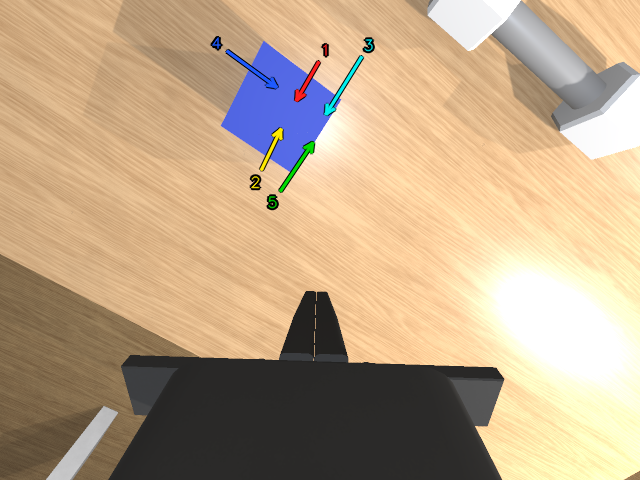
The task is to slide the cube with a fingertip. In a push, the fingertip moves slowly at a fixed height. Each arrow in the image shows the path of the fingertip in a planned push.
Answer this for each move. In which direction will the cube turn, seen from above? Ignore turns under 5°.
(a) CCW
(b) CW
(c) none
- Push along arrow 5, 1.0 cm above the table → a
